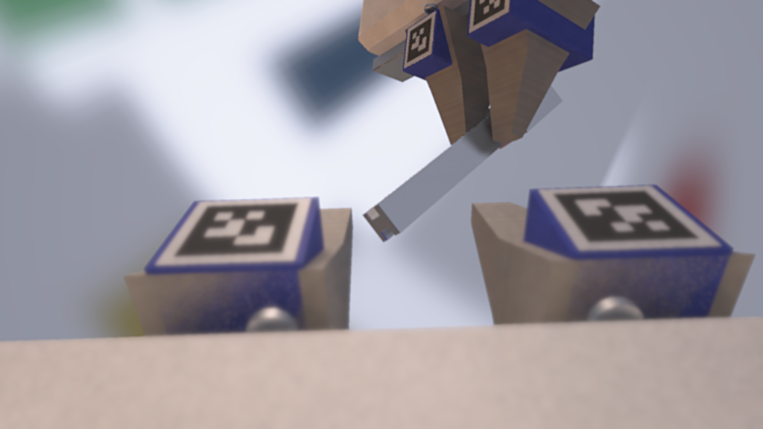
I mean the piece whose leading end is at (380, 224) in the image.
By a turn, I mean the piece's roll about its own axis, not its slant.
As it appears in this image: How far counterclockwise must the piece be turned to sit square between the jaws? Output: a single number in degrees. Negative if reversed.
-14

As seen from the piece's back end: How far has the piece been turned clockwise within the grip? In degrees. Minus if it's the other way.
14

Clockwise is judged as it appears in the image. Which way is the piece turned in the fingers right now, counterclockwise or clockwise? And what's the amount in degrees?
14° counterclockwise

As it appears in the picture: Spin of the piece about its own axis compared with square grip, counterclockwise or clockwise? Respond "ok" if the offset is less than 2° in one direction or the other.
Counterclockwise
